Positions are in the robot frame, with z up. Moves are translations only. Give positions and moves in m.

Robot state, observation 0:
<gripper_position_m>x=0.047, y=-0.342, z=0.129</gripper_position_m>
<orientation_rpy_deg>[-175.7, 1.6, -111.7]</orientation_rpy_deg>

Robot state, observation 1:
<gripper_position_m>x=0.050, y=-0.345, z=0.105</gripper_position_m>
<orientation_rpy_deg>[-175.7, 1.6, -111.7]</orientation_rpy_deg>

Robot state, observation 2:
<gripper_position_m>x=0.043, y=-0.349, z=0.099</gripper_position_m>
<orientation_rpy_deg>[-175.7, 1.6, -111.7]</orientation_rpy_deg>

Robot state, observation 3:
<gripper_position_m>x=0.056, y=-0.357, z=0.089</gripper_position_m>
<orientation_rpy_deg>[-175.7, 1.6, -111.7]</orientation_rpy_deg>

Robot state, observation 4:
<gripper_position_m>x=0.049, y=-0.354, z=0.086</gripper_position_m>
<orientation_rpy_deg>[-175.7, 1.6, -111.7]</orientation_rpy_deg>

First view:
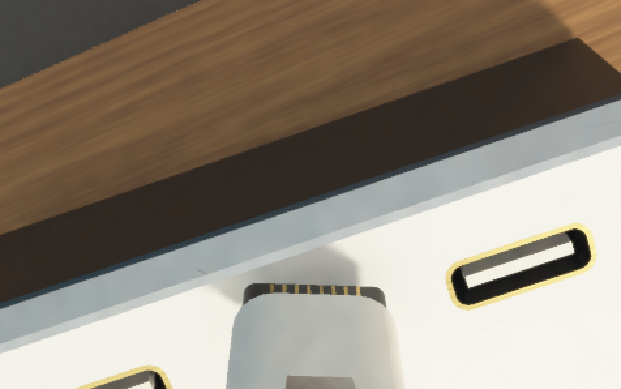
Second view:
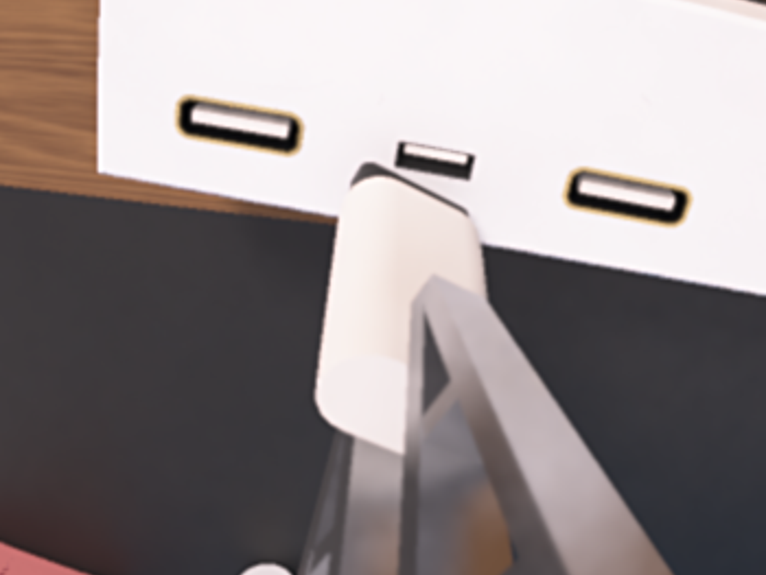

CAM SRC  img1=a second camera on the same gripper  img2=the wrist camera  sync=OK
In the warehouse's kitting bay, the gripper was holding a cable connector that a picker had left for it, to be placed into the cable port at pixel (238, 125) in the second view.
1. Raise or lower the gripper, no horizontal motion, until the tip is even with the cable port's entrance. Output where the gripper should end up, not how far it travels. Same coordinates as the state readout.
x=0.049, y=-0.354, z=0.083
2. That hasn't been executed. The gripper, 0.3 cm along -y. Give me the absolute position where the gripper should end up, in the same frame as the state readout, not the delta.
x=0.049, y=-0.357, z=0.086
